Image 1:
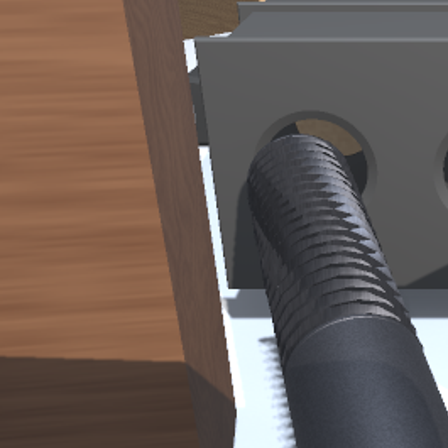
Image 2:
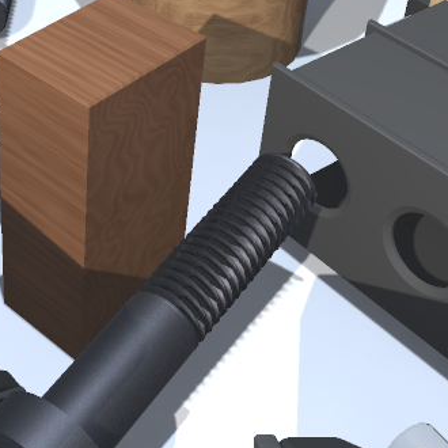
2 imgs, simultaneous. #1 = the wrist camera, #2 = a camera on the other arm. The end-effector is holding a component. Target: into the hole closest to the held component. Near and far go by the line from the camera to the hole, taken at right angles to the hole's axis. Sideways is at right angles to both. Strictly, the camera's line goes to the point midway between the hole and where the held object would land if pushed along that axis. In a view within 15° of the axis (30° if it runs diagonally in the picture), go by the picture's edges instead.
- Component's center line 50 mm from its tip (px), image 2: (183, 299)
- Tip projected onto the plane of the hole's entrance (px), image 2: (311, 167)
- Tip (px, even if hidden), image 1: (298, 179)
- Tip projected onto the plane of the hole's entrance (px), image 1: (305, 162)
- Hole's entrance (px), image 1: (315, 171)
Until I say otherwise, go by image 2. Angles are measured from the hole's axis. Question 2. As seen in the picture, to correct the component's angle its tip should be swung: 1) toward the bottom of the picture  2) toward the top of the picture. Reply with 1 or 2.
1
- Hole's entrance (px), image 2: (314, 176)
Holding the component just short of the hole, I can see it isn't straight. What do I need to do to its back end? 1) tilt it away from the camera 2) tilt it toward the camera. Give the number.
1
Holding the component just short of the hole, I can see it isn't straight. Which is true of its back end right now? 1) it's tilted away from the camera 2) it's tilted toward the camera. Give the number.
2
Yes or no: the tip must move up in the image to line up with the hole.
No
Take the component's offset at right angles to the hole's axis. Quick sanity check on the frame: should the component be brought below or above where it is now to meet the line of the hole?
Below
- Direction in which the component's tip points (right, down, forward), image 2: [0.65, -0.54, 0.53]
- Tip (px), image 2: (285, 180)
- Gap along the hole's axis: 10 mm
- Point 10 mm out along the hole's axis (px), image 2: (289, 189)
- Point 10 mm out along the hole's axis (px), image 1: (308, 189)
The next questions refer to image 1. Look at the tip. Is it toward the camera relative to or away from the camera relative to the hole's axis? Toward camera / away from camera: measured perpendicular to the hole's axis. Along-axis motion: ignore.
Toward
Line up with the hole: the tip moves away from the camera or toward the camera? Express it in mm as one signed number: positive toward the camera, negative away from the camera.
-1
